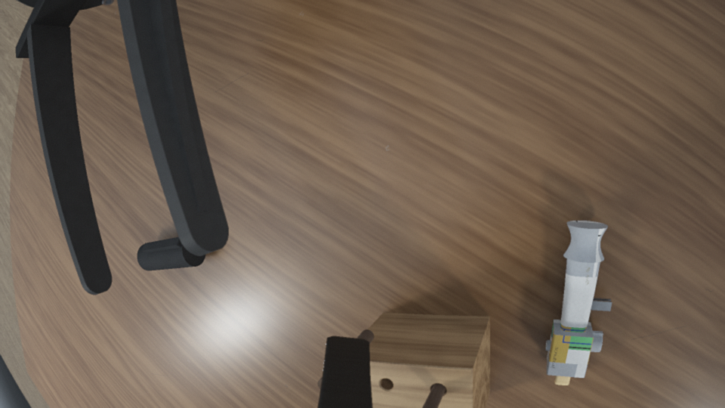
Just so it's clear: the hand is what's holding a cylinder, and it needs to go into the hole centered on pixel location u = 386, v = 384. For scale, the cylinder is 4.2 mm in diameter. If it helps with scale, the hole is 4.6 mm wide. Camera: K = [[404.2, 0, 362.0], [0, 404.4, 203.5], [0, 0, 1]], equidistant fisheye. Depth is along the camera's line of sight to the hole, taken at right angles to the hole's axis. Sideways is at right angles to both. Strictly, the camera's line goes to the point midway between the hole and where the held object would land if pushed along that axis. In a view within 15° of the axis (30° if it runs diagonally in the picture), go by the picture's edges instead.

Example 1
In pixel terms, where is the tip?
[367, 335]

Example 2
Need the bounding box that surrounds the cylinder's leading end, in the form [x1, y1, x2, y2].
[361, 329, 374, 341]

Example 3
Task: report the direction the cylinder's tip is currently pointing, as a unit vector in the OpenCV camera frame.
[0.36, -0.15, 0.92]

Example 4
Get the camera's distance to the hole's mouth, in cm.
13.5 cm

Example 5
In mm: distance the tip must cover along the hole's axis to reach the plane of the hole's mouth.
1 mm

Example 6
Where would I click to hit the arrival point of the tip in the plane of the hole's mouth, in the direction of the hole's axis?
[369, 333]

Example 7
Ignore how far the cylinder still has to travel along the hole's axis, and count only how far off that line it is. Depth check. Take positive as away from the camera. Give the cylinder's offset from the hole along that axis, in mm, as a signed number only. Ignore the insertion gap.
-12

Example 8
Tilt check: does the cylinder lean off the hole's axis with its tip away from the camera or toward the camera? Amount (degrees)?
Hard to tell from this view: somewhere between 20° toward and 9° away. I'd look again from closer, or from another side.

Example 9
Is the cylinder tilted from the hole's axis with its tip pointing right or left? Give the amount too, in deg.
Hard to tell from this view: probably between 24° left and 5° right. A closer look or another angle would help.

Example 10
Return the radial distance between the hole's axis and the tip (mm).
19 mm
